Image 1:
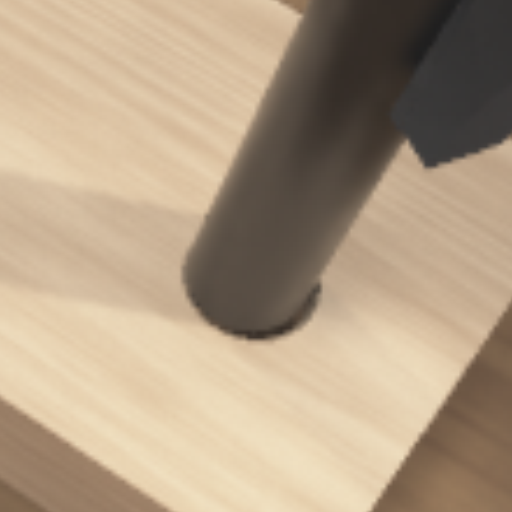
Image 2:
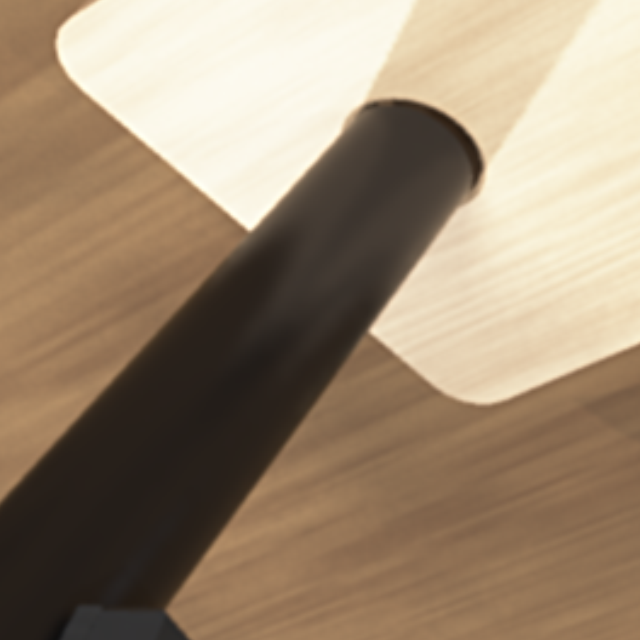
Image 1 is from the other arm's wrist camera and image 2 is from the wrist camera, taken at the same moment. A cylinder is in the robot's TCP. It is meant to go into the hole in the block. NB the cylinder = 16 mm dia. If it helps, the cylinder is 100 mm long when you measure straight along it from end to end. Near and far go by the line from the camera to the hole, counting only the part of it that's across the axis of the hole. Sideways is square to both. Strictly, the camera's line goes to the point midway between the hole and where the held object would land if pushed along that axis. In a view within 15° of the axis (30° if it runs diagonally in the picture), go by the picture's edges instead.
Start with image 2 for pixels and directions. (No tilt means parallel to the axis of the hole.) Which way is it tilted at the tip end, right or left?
right
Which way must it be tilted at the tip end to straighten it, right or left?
left
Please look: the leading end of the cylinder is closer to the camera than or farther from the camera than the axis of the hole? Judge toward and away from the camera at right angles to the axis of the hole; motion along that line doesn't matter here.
Closer
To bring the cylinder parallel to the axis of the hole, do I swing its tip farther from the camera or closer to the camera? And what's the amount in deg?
1° closer
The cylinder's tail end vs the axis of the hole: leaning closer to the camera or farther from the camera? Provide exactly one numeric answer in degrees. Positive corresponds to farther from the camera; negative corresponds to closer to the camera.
-1
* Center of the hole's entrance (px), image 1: [251, 280]
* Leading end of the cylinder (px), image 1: [247, 273]
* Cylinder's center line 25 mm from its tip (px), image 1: [287, 200]
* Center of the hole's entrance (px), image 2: [414, 156]
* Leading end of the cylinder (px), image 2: [409, 161]
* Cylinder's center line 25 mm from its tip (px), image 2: [310, 281]
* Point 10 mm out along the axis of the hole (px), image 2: [387, 206]
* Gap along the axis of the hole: 2.0 mm
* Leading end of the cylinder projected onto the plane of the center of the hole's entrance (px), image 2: [414, 151]
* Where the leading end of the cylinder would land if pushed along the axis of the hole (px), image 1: [244, 280]
